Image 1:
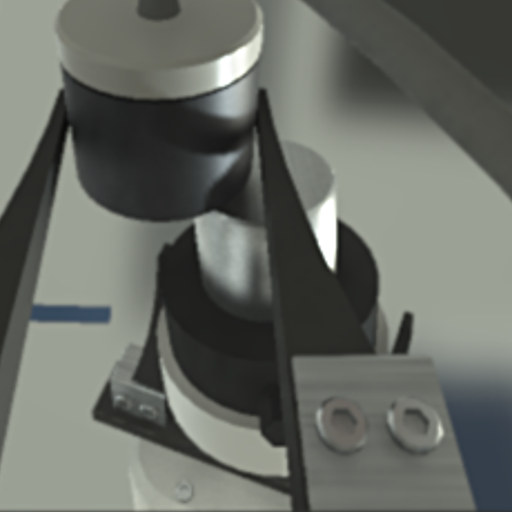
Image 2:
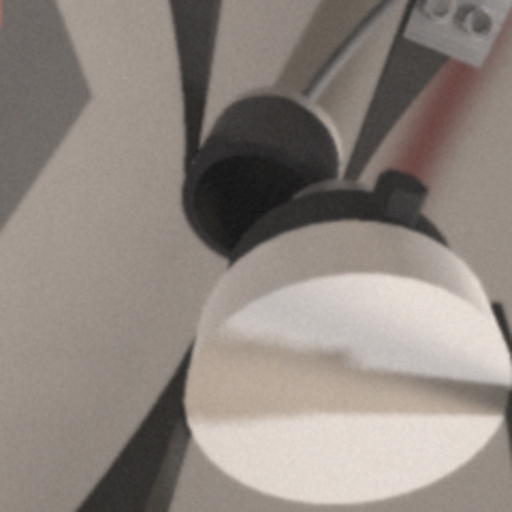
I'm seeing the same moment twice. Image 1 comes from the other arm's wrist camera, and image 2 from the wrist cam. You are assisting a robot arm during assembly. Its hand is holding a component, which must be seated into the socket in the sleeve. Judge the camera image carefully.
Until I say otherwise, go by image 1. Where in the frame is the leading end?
(262,176)
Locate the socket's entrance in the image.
(164,157)
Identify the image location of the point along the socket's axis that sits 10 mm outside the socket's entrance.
(166,193)
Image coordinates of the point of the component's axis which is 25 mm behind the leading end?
(267,267)
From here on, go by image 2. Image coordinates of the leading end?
(338,232)
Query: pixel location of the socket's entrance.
(257,211)
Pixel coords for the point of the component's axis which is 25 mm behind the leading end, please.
(344,292)
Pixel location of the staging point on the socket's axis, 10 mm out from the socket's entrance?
(249,234)
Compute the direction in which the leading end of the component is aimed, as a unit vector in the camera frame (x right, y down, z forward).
[-0.14, -0.60, 0.79]
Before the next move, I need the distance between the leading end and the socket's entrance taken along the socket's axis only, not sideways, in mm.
2.6
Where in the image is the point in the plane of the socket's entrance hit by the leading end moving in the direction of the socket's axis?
(339,226)
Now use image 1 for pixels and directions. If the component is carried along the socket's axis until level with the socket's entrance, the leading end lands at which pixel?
(263,166)
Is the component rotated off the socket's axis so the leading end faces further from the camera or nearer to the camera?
Further
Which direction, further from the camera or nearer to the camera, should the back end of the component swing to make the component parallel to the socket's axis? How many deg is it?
6° further
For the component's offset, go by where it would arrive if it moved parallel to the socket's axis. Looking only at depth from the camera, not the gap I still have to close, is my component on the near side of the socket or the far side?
It's on the near side.
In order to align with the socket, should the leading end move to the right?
No
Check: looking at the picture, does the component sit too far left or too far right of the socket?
Too far right
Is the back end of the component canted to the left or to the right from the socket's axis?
Right
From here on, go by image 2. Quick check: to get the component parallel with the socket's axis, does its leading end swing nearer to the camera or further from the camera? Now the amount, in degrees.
6° nearer
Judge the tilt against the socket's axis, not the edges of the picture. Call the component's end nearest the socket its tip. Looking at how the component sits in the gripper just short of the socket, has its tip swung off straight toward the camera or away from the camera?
Its tip has swung 6° away from the camera.
